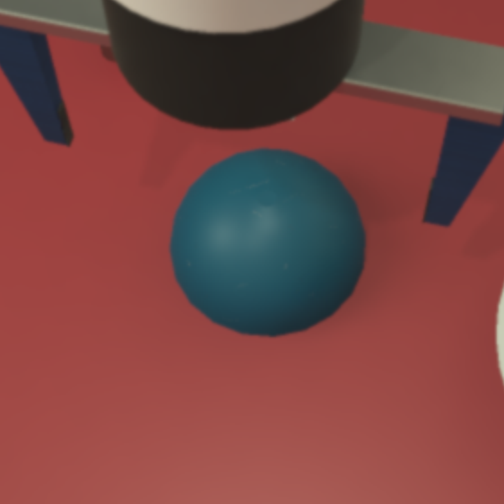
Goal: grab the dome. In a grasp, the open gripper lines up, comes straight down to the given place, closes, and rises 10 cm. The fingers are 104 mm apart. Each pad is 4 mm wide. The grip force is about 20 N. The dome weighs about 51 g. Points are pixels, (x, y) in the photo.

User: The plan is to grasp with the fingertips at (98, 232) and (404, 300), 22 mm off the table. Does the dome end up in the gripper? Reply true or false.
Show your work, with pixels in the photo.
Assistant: Way in: clear.
The fingers overlap it by 8 mm from their tips.
They meet a corner or a slope.
That's too steep for friction to hold.
Answer: false
